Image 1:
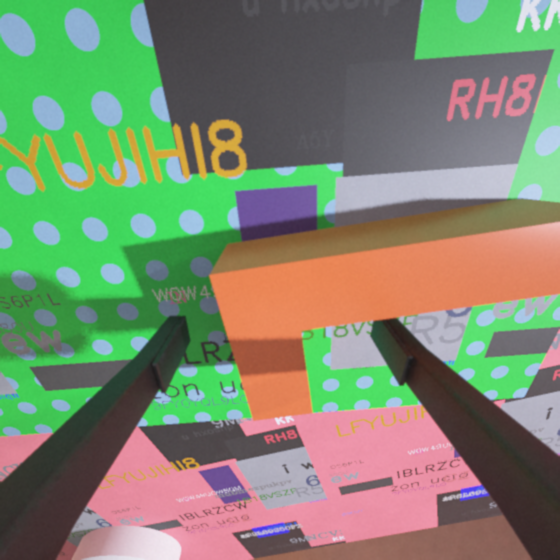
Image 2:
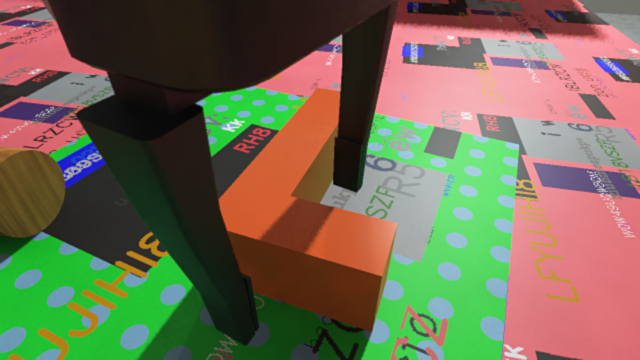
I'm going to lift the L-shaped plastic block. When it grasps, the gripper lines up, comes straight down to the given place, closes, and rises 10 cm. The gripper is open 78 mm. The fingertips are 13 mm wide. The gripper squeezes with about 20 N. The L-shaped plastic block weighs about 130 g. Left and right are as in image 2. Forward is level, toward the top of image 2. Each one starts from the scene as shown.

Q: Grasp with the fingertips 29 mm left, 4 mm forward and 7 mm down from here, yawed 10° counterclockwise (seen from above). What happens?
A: A finger hits the L-shaped plastic block on the way in.

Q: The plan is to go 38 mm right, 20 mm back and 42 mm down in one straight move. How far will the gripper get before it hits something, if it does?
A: About 25 mm

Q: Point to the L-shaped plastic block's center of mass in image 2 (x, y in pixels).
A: [304, 189]
